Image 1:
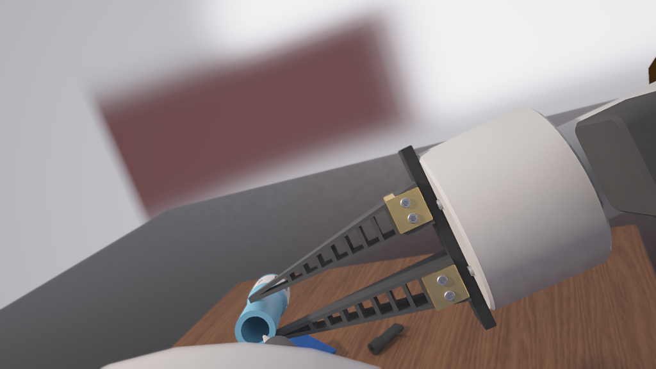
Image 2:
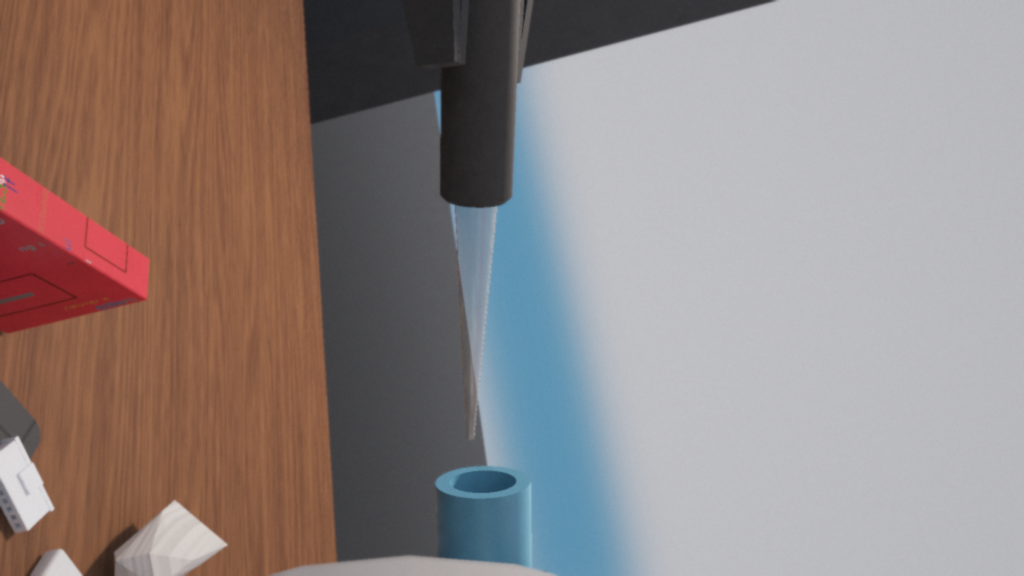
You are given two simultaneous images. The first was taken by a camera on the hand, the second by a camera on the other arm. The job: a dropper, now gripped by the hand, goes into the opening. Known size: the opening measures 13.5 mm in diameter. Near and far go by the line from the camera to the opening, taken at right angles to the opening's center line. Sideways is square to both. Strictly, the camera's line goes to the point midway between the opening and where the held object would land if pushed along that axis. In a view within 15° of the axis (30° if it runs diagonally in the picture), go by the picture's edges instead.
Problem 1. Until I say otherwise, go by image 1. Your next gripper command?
Tilt the dropper's rear end 8 deg left and 13 deg to the far side, pivoting on its tip. Move the dropper 5.0 mm left and 2.2 mm to the far side. Then slide it straight in.
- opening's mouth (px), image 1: [255, 330]
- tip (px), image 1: [264, 336]
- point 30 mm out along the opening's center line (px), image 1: [246, 351]
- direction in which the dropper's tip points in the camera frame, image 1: [-0.22, 0.16, 0.96]
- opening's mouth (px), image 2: [483, 481]
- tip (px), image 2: [470, 437]
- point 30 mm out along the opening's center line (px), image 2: [480, 334]
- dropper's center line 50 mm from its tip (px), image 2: [476, 184]
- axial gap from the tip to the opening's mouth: 10.4 mm
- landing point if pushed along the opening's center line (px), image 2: [471, 490]
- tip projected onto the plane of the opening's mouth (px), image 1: [266, 330]
